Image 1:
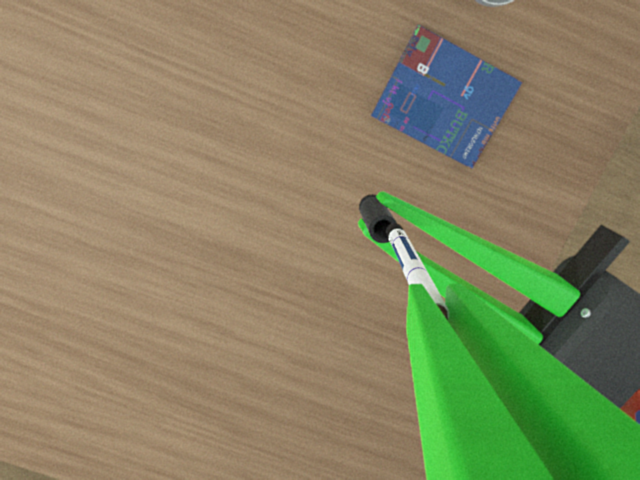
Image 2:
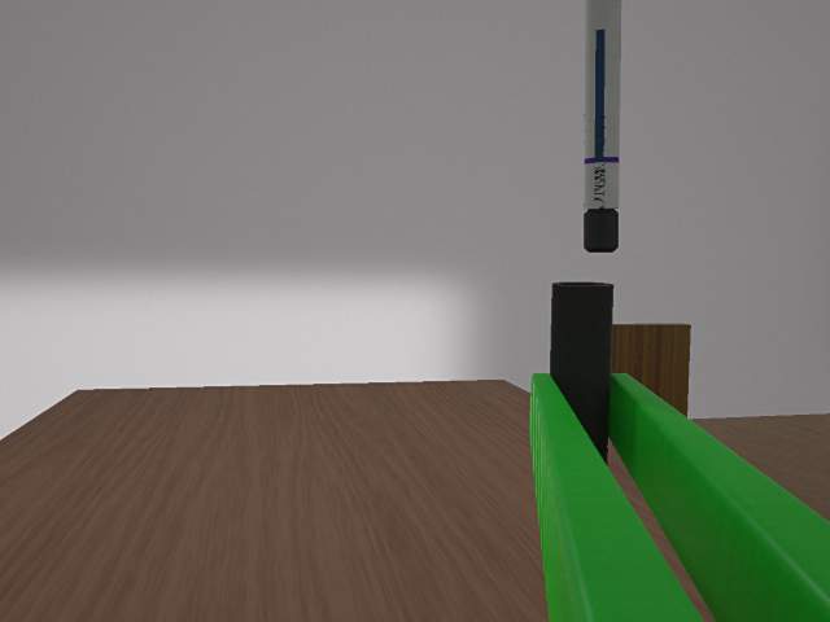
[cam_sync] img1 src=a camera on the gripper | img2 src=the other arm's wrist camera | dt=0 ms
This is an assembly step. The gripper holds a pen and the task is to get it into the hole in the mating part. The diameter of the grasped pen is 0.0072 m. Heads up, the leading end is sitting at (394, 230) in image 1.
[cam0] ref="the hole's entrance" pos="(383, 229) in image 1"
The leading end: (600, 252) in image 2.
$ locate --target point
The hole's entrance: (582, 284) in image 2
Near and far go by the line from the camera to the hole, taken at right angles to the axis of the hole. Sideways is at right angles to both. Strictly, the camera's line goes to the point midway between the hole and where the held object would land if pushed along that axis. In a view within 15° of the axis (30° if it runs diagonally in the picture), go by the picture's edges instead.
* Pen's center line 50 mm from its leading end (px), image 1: (416, 274)
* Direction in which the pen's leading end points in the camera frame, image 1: [-0.02, -0.32, 0.95]
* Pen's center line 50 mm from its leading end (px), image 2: (603, 9)
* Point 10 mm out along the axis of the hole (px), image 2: (583, 238)
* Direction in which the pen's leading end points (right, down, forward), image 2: [0.02, 0.99, 0.11]
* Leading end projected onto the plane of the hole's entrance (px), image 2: (599, 284)
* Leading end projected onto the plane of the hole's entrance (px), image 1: (391, 225)
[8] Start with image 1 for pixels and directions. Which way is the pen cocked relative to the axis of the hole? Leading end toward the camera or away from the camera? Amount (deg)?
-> 0°
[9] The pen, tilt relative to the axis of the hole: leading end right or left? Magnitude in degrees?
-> Right, 1°
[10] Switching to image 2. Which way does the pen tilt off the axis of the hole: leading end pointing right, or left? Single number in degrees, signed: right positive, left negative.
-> 1
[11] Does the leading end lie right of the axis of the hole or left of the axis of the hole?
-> Right
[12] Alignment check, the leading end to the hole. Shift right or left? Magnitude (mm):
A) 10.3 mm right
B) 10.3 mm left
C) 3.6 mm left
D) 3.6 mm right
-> C
